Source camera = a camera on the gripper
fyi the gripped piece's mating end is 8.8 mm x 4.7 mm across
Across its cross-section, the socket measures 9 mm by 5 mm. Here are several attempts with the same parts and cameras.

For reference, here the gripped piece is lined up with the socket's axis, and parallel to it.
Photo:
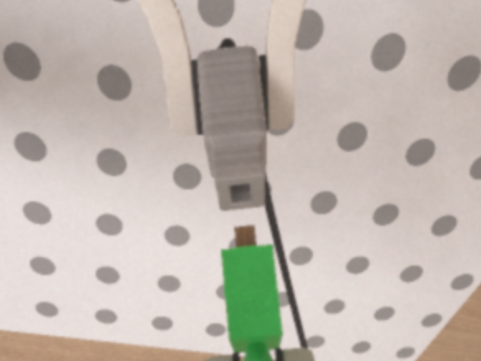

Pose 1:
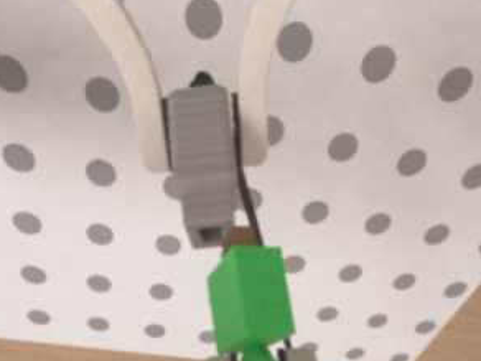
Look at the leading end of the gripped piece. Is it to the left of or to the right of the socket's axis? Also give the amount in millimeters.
right, 5.8 mm
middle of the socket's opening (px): (212, 236)
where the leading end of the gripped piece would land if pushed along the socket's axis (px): (236, 232)

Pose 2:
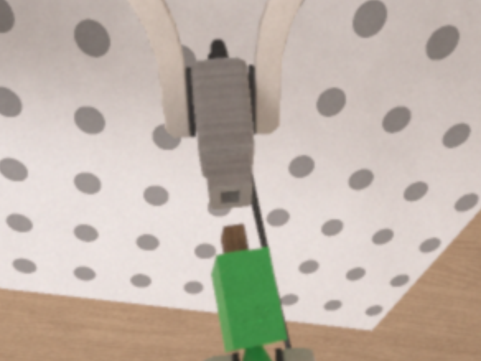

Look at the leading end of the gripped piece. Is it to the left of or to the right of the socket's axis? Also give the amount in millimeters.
left, 0.4 mm
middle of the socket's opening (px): (230, 198)
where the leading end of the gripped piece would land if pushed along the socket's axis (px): (226, 169)
